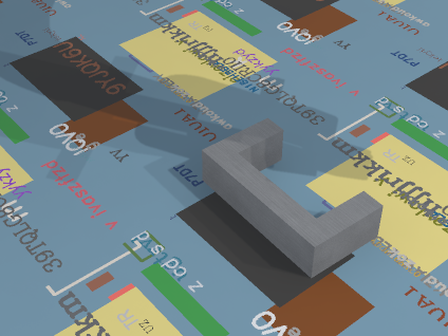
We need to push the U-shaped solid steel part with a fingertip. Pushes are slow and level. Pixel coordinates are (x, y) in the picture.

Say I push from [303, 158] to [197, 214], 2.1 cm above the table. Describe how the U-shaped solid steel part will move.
It slides, and turns counterclockwise by about 40° (seen from above).
